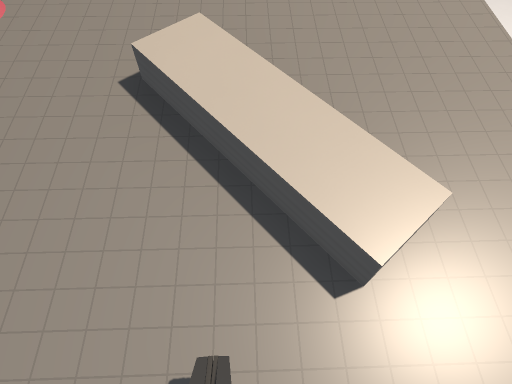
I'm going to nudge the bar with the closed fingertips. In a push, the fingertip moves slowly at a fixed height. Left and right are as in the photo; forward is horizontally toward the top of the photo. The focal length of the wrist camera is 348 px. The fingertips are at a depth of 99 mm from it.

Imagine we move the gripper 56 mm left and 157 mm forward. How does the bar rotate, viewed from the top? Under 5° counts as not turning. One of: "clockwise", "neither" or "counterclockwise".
neither
